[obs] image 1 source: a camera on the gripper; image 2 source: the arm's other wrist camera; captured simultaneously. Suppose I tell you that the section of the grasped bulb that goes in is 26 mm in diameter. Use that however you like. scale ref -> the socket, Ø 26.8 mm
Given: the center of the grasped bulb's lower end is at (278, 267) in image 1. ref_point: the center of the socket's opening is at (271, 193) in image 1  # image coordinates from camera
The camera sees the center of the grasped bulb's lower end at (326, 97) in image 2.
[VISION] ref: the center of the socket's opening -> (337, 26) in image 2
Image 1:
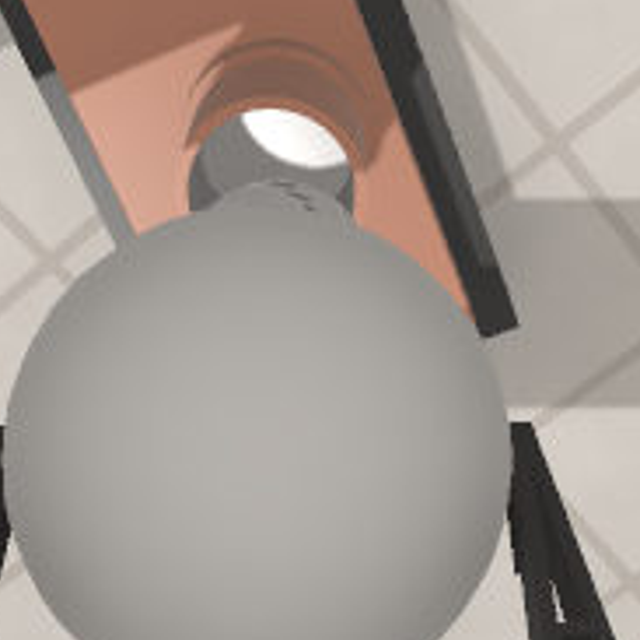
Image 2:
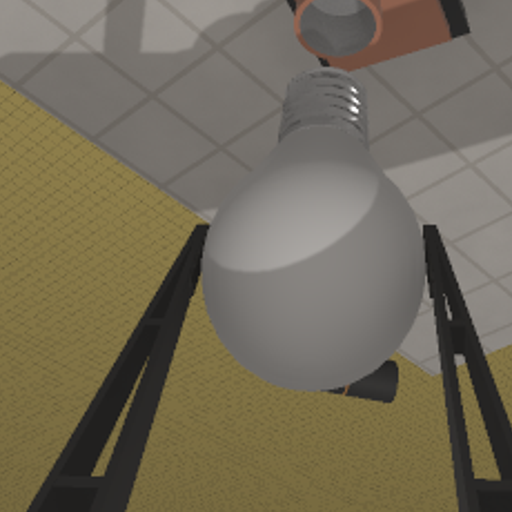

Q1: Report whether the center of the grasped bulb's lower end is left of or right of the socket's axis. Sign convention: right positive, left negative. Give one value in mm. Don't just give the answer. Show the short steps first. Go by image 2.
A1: Leading end at (326, 97), socket at (337, 26)
Gap along the axis ≈ 36.2 mm
Pushed straight in, it lands at (331, 28)
Its miss has a component of 6.3 px left
Scale that way ≈ 2.86 px/mm
Offset = 6.3 / 2.86 = 2.2 mm
Final answer: -2.2
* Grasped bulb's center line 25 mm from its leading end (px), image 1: (271, 338)
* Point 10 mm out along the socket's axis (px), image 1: (269, 213)
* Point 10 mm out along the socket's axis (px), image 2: (336, 43)
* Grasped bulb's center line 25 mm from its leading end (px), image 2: (322, 158)
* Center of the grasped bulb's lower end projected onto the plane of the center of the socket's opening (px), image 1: (285, 188)
